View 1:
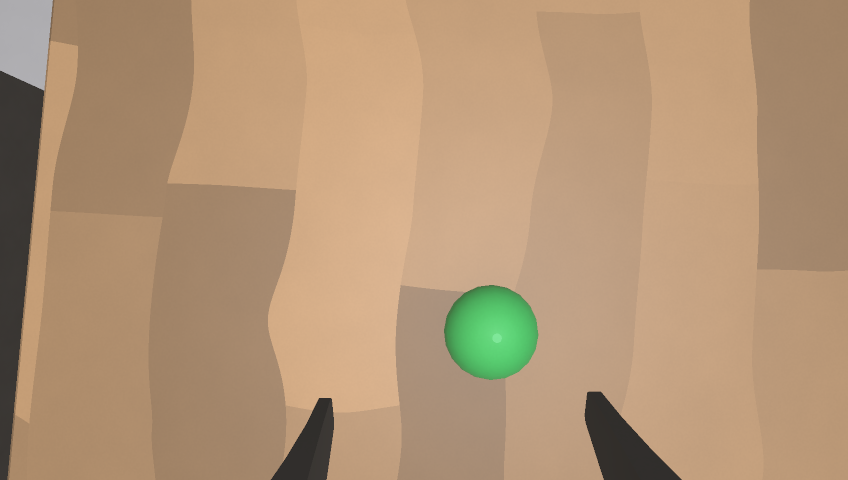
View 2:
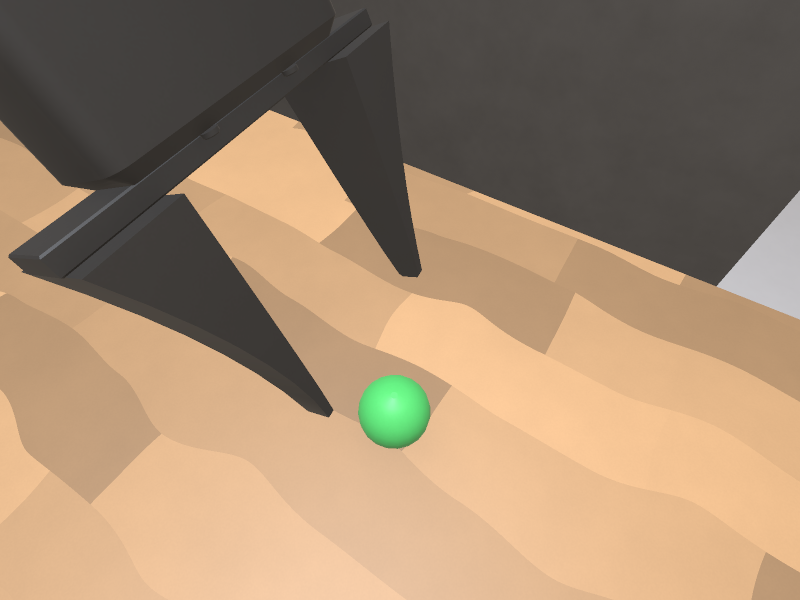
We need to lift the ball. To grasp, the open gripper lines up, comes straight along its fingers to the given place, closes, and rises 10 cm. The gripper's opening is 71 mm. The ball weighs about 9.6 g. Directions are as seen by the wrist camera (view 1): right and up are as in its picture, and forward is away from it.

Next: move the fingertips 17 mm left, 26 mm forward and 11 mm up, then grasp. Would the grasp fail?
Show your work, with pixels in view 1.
Open fingertips: [293, 350] and [510, 345]
Their height above the table: 19 mm
Way in: a finger hits the ball at [515, 360].
Answer: Yes
